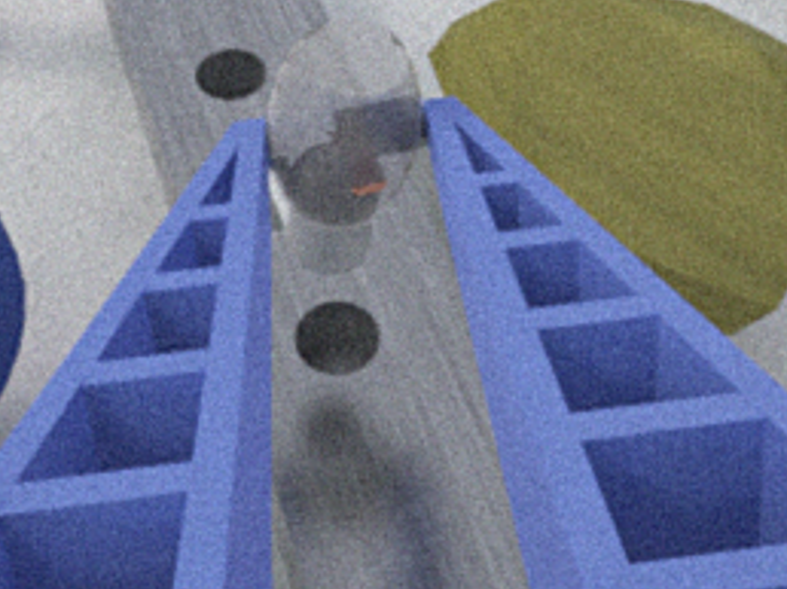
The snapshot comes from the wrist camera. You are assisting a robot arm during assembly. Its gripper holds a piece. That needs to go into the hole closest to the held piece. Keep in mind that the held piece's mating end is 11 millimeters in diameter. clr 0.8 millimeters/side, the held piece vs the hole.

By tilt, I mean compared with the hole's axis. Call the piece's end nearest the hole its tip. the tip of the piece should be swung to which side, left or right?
right
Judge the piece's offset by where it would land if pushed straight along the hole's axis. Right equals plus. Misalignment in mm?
-1 mm
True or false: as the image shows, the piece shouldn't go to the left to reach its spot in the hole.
True
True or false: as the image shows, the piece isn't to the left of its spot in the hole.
False
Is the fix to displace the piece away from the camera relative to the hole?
Yes
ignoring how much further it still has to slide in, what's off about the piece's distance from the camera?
it's too close
